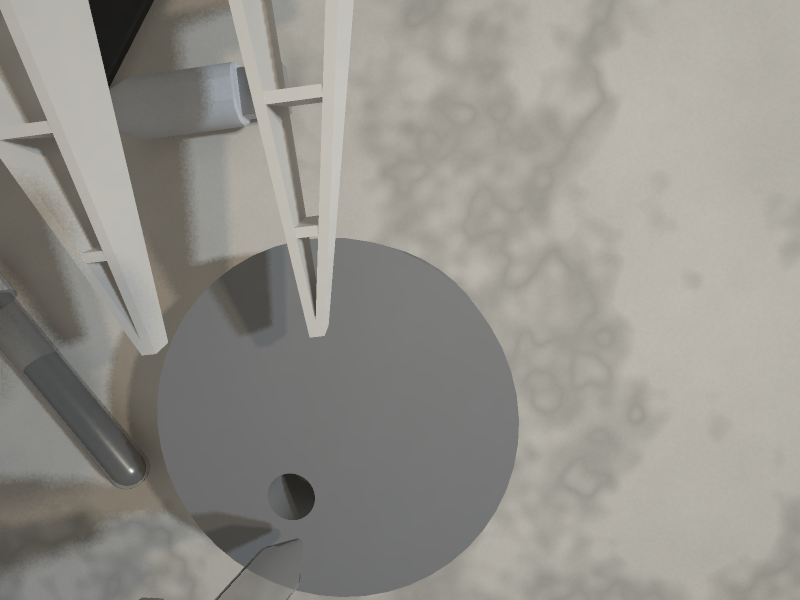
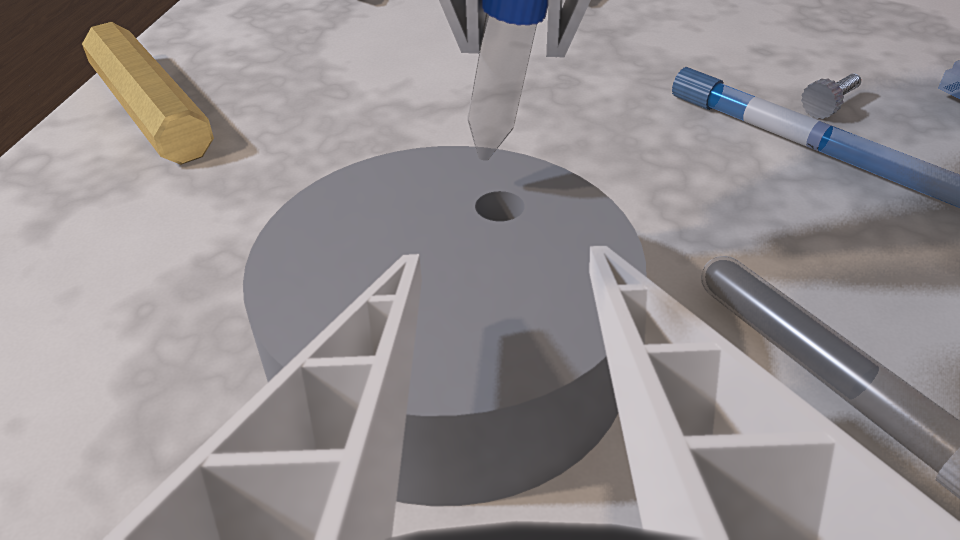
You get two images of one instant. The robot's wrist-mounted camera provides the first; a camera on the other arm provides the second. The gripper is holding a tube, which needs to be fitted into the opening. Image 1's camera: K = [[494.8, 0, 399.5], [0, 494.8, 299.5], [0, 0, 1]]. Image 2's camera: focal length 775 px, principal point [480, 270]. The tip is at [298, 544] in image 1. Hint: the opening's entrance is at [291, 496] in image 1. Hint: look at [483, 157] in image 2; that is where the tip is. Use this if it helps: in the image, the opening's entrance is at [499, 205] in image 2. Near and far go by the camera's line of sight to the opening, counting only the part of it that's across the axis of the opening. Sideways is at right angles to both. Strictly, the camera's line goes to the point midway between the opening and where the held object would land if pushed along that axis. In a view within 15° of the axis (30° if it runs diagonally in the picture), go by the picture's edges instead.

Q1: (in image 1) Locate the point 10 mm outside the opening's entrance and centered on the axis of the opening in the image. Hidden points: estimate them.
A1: [276, 519]
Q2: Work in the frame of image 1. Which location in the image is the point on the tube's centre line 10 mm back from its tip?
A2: [273, 574]
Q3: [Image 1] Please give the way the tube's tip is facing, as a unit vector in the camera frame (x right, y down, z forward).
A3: [0.26, -0.09, 0.96]
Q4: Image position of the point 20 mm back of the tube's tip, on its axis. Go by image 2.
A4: [500, 75]
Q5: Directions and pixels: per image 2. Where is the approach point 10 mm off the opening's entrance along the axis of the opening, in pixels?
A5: [499, 168]
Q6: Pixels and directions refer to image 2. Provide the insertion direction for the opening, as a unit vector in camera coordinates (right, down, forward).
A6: [0.01, 0.74, 0.67]
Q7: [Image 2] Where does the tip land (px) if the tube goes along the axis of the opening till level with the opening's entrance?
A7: [484, 189]
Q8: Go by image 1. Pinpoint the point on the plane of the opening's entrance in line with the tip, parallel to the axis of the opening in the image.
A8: [309, 522]
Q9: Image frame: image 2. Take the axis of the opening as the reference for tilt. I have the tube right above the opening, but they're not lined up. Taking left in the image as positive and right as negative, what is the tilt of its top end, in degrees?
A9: -10°
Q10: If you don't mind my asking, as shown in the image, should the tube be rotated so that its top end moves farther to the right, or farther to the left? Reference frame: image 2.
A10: Its top end should move 10° farther to the left.
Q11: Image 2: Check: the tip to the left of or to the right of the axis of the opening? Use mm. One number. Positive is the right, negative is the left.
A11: -3.5
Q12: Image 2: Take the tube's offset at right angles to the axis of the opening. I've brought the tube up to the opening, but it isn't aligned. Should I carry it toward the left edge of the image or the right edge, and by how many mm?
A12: The right edge, 3.5 mm
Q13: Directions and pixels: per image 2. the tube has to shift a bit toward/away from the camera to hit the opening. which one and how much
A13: toward, 6.2 mm
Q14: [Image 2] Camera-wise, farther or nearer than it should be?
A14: Farther
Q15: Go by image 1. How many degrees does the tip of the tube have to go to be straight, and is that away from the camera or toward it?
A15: 6°, away from the camera
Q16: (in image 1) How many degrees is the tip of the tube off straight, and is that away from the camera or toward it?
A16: 6°, toward the camera
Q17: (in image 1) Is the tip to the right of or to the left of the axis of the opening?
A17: Right
